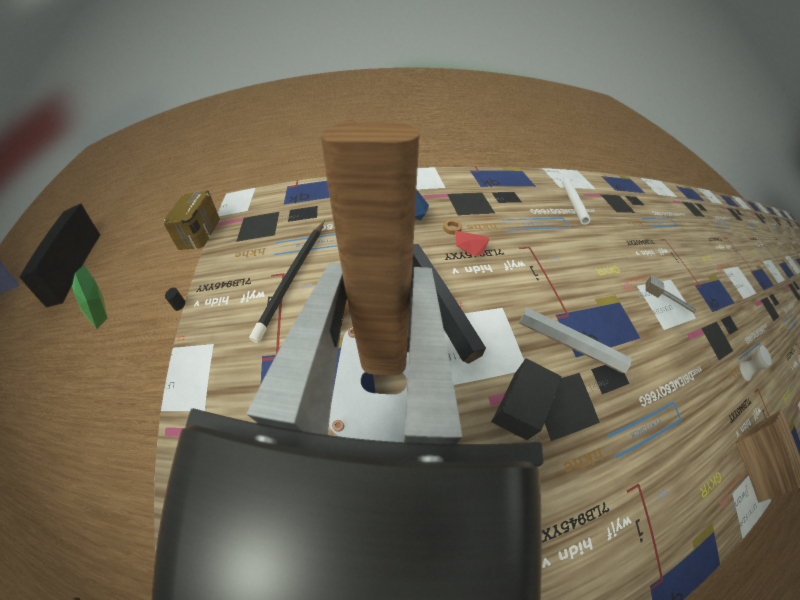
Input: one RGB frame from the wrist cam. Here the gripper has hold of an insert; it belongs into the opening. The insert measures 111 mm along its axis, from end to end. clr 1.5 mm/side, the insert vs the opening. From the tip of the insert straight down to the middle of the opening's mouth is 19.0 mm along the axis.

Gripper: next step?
It's lined up and straight, so push it straight in.
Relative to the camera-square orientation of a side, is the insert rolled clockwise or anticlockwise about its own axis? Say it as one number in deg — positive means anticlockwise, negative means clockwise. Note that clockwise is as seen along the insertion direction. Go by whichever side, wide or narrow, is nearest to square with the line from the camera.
-9
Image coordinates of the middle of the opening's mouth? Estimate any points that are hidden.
(383, 380)
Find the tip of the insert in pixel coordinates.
(383, 363)
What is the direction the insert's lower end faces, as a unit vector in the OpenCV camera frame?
[-0.02, 0.62, 0.78]
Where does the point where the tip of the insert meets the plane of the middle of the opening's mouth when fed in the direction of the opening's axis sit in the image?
(384, 379)
